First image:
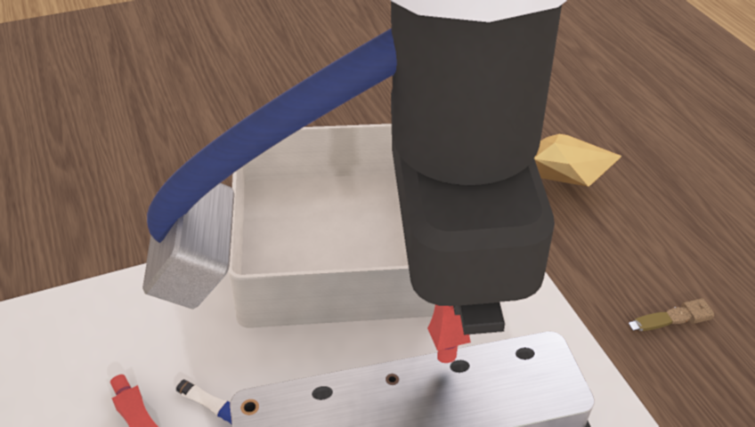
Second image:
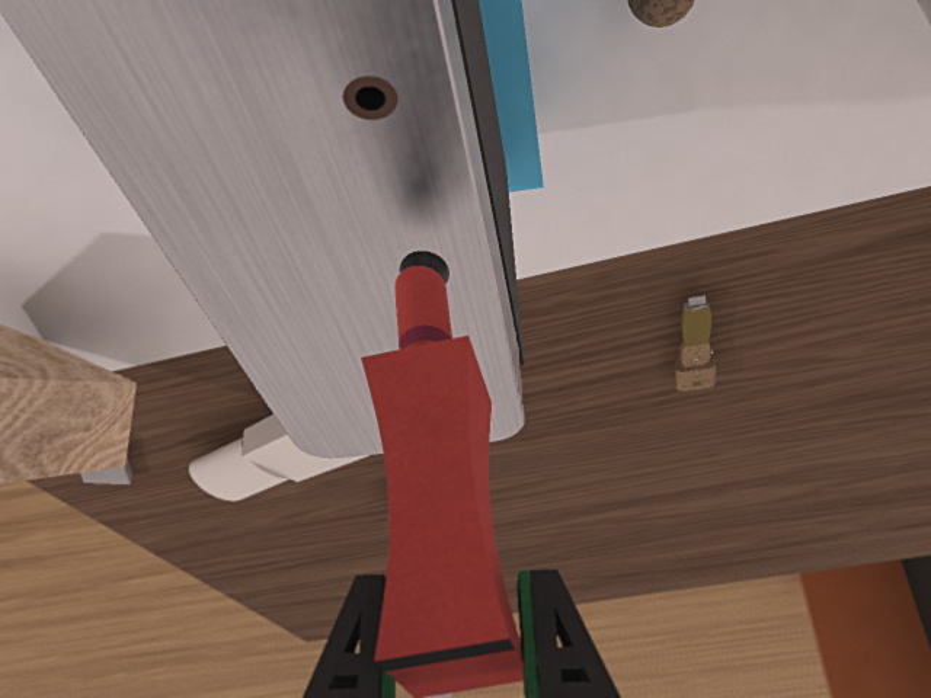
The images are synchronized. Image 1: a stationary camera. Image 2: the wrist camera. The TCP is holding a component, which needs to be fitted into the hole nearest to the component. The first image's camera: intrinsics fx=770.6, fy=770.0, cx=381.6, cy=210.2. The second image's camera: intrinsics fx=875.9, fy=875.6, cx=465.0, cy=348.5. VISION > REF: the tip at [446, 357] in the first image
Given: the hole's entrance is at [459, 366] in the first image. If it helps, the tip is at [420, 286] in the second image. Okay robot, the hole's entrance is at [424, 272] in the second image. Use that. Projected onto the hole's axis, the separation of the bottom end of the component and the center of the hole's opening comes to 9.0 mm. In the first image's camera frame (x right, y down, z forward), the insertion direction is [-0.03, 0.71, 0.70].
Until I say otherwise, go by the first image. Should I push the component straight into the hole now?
Not yet. Swing the component's tail end 2 degrees right and 4 degrees towards the camera, pivoting on its tip. Turn it 2 degrees clockwise, as seen from its tail end. Move the component 7.1 mm right and 2.5 mm away from the camera. Then slide it straight in.
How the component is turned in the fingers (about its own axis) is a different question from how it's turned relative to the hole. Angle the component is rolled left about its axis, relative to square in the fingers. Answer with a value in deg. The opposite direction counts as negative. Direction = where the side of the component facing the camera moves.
-11
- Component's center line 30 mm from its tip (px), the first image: [450, 317]
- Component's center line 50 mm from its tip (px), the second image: [453, 621]
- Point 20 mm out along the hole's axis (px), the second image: [426, 376]
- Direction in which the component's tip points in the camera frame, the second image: [-0.11, -0.81, 0.58]
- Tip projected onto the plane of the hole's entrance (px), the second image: [419, 240]
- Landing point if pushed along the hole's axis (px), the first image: [445, 367]
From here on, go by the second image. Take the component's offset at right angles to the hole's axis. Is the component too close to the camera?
Yes.
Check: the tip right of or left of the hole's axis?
Left
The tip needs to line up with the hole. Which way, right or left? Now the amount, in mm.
Right, 0.7 mm
